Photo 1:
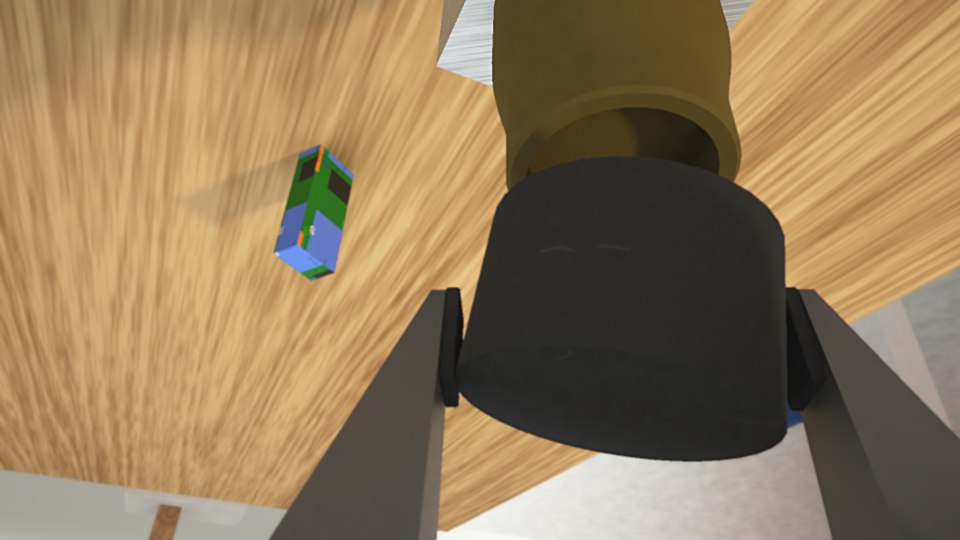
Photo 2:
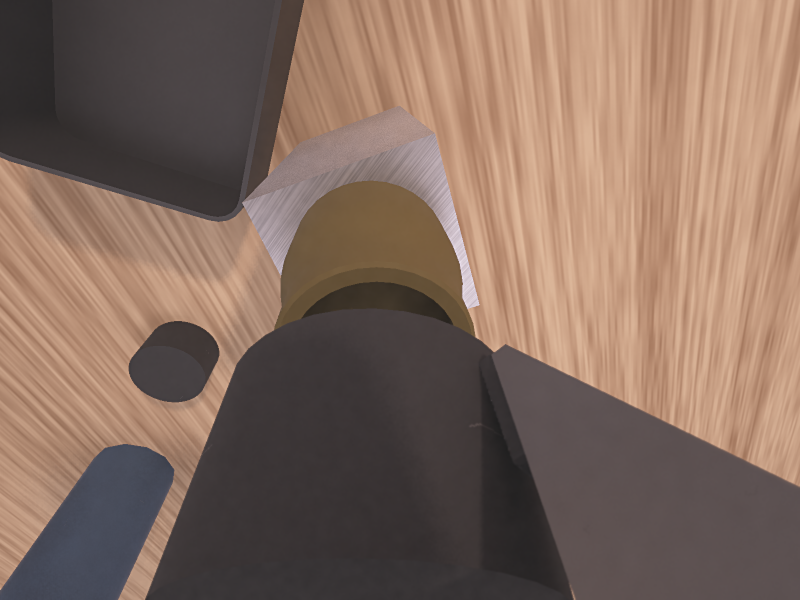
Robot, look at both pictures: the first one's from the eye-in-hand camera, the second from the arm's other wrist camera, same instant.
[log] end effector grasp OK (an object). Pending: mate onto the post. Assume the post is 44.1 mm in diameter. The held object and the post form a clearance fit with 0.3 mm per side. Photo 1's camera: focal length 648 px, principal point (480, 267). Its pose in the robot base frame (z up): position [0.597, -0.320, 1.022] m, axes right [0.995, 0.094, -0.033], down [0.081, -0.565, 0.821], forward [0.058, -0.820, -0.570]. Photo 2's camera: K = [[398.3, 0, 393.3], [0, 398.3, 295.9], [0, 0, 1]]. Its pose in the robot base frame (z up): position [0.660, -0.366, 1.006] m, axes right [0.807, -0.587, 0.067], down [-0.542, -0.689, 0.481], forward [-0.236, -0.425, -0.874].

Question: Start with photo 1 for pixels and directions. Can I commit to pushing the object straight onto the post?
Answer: No. Swing the object's back end 11° to the right and 3° nearer to the camera, pivoting on its leading end. Shift the object 1.3 mm further from the camera. Then slide it straight on.
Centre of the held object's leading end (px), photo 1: (630, 246)
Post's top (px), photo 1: (620, 180)
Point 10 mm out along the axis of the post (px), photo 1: (625, 220)
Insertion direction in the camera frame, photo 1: [0.03, -0.82, 0.57]
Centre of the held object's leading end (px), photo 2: (373, 410)
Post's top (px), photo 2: (375, 356)
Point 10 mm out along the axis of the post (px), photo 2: (377, 388)
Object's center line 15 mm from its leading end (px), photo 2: (369, 497)
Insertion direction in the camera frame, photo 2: [-0.07, -0.48, 0.87]
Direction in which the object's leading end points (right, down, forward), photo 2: [0.00, -0.64, 0.77]
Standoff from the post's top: 16.8 mm
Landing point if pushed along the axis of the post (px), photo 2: (371, 353)
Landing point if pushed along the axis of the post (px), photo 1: (621, 175)
